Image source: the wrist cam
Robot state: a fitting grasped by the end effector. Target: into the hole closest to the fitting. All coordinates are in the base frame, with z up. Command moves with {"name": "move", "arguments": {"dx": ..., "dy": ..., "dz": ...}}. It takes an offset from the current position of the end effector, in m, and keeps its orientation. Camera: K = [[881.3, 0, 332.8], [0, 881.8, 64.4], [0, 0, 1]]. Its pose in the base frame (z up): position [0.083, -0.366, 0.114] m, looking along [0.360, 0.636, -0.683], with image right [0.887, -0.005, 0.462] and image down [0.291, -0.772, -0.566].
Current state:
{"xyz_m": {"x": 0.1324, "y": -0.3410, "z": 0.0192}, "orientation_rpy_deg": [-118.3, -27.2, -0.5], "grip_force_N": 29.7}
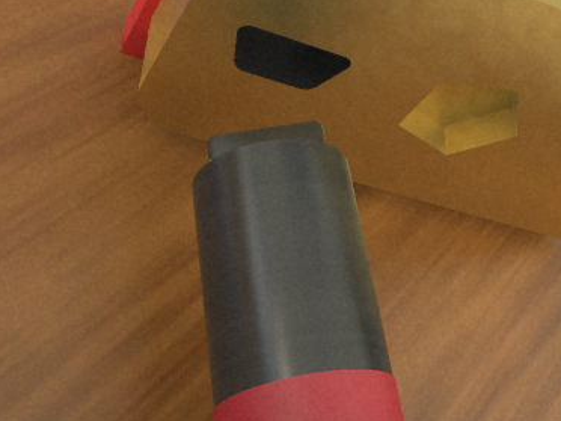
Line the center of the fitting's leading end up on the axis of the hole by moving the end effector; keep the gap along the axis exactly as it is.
{"name": "move", "arguments": {"dx": 0.0000, "dy": 0.0000, "dz": 0.0060}}

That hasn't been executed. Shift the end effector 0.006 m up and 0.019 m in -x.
{"name": "move", "arguments": {"dx": -0.0190, "dy": 0.0000, "dz": 0.0060}}
